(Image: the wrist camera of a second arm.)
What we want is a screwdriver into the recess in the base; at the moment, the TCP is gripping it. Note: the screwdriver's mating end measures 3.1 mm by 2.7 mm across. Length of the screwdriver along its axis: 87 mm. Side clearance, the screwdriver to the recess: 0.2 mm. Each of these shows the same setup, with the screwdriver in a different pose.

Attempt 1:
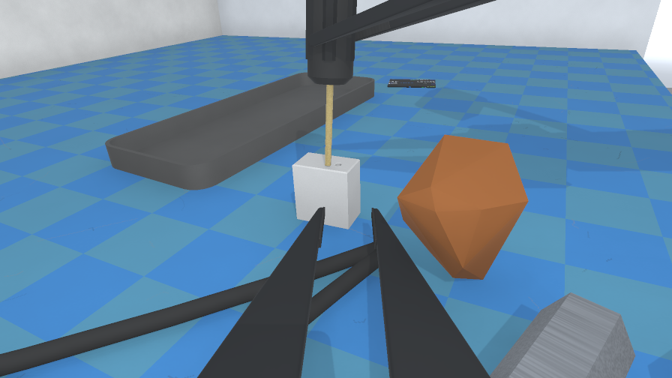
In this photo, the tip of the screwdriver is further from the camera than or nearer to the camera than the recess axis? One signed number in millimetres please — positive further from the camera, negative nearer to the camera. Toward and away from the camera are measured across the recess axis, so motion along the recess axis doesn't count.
-1.9
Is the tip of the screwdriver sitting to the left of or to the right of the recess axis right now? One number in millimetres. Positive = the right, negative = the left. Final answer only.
-5.0
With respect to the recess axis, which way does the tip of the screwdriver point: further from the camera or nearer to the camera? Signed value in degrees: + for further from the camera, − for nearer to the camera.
-8
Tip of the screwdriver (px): (328, 165)
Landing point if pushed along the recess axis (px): (328, 166)

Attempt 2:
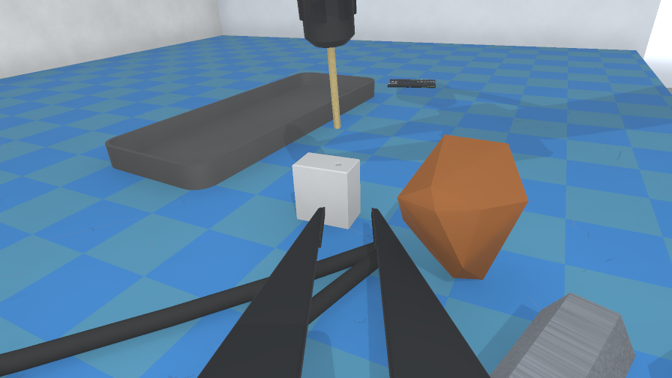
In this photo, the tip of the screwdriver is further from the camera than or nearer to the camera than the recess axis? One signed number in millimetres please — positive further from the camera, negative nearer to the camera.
-1.8
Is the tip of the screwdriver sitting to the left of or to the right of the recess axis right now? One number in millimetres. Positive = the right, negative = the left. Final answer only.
+0.2
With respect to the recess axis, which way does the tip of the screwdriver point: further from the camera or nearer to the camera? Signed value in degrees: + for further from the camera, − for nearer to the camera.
+7
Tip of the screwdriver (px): (337, 127)
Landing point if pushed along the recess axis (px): (338, 166)

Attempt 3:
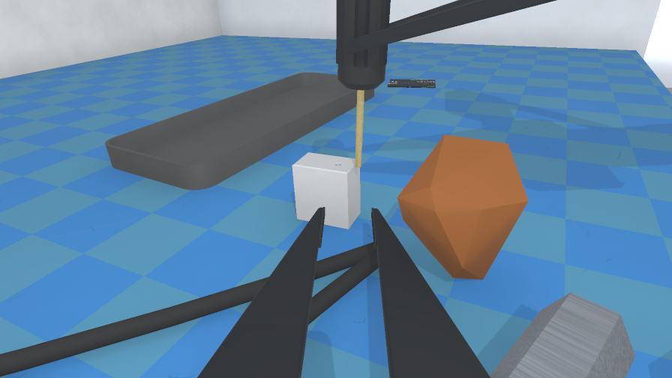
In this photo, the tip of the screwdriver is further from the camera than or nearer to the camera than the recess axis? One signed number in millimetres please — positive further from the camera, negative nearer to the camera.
-3.5
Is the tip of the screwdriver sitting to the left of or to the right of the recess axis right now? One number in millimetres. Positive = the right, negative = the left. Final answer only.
+9.4
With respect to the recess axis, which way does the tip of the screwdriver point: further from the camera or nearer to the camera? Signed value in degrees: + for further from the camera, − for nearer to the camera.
0
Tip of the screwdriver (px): (358, 166)
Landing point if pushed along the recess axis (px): (358, 167)

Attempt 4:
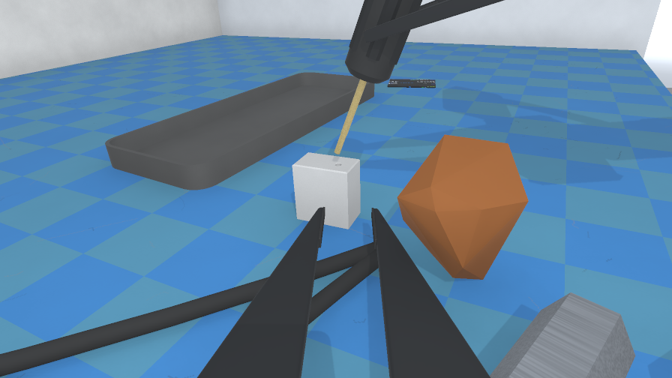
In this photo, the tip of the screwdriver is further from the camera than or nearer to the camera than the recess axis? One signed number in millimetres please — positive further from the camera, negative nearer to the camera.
-1.0
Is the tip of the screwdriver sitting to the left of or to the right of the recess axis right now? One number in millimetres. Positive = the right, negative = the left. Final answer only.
-0.5
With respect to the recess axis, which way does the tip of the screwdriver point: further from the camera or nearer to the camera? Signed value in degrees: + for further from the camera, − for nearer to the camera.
+4
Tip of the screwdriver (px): (336, 152)
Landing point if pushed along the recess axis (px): (337, 165)

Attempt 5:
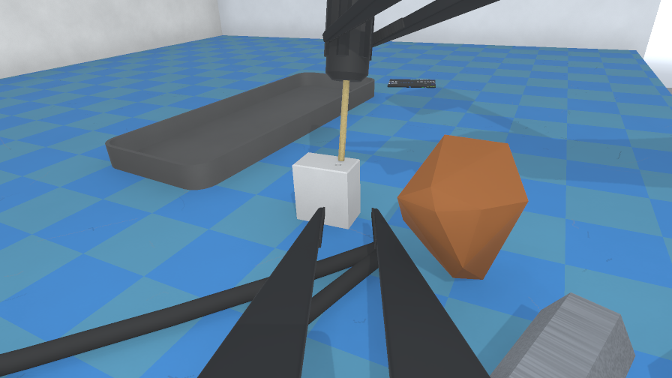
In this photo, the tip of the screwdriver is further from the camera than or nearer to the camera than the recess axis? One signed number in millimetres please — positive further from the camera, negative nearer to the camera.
+2.9
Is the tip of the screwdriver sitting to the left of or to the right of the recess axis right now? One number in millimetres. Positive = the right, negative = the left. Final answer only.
+1.4
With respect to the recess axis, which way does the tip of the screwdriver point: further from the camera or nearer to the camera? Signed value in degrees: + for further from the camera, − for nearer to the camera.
-17
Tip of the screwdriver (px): (341, 160)
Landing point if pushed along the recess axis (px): (341, 161)

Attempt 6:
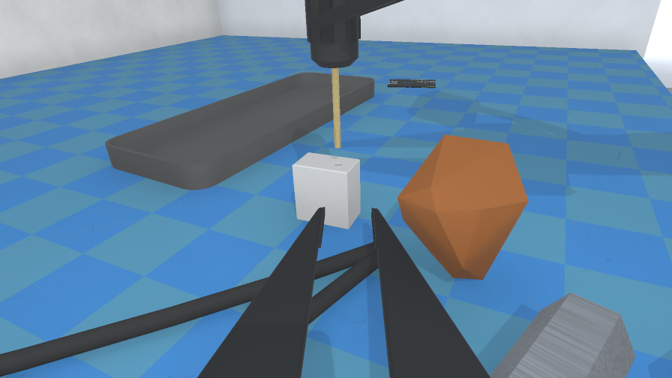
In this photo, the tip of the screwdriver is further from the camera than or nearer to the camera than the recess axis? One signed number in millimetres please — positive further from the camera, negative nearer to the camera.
0.0
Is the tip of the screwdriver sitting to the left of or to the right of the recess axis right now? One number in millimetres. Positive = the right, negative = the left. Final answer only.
0.0
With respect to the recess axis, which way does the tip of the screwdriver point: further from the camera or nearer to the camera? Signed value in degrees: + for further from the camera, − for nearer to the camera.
0
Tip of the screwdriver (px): (337, 147)
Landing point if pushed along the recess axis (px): (338, 164)
